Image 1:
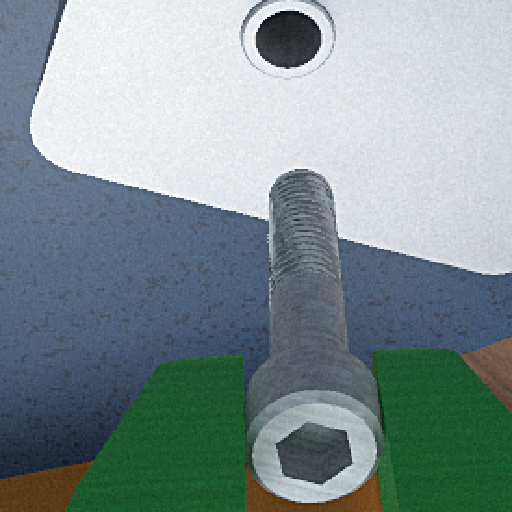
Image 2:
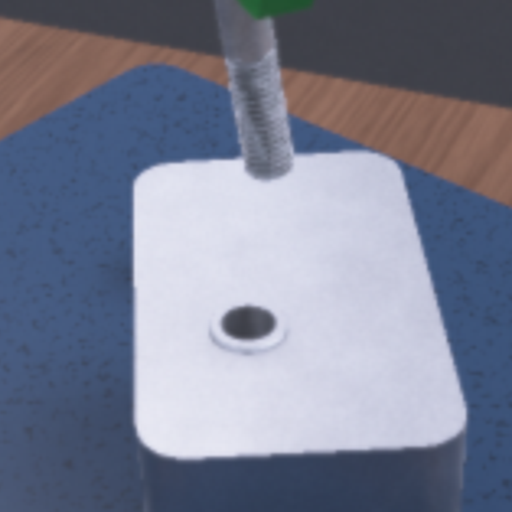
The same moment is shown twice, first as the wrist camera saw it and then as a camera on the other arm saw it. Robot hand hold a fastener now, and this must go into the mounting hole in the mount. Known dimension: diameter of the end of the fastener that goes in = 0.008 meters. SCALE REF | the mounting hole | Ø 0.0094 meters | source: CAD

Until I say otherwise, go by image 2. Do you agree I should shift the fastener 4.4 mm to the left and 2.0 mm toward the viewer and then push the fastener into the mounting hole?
Not yet. Swing the fastener's back end 6.5° to the right and 4.6° away from the viewer, pivoting on its tip. Then make that move, and guide it straight in.
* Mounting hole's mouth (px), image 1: (288, 39)
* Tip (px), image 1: (300, 195)
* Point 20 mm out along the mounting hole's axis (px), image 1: (295, 118)
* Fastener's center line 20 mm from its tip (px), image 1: (305, 288)
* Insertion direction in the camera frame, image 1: [-0.11, -0.51, 0.86]
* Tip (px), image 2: (270, 166)
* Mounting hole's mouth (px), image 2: (248, 322)
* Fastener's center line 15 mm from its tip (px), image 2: (256, 89)
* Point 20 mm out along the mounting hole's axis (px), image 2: (244, 225)
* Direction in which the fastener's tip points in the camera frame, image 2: [0.21, 0.78, 0.59]
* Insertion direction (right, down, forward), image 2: [0.09, 0.84, 0.54]
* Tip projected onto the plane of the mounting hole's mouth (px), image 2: (274, 314)
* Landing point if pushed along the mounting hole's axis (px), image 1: (289, 68)
